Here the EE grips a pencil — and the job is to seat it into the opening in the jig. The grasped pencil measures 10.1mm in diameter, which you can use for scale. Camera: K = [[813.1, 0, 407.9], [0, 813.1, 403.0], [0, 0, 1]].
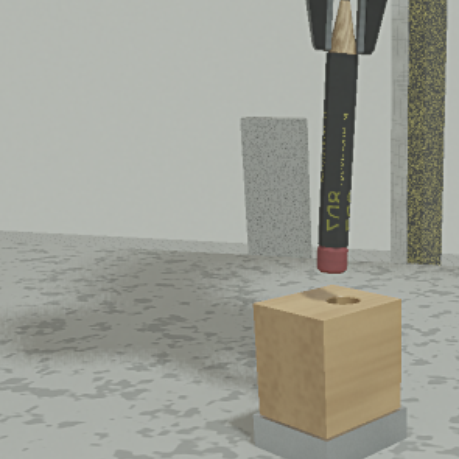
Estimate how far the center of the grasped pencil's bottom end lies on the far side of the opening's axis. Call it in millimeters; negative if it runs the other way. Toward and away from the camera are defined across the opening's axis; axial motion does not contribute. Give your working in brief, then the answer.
Bottom at (331, 271), opening at (343, 300)
Gap along the axis ≈ 9.9 mm
Pushed straight in, it lands at (332, 300)
Its miss has a component of 0.5 px closer to the camera
Scale that way ≈ 0.72 px/mm
Offset = 0.5 / 0.72 = 0.7 mm
Final answer: -0.7

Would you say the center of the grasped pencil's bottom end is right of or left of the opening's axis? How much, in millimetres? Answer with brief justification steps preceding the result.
Bottom at (331, 271), opening at (343, 300)
Gap along the axis ≈ 9.9 mm
Pushed straight in, it lands at (332, 300)
Its miss has a component of 10.9 px left
Scale that way ≈ 3.0 px/mm
Offset = 10.9 / 3.0 = 3.6 mm
Final answer: Left, 3.6 mm

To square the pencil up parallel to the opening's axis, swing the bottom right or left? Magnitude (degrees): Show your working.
Bottom at (331, 271)
50 mm back along its center line: (339, 110)
If it were straight, that would be at (327, 109)
The difference has a component of 12.0 px right
At about 3.26 px/mm, that's 12.0 / 3.26 = 3.7 mm
Its top leans asin(3.7 / 50) = 4° that way, so its bottom points left
Final answer: Right, 4°

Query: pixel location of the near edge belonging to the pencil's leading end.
(331, 273)

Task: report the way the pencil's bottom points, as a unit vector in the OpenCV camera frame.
[-0.08, 0.94, 0.34]
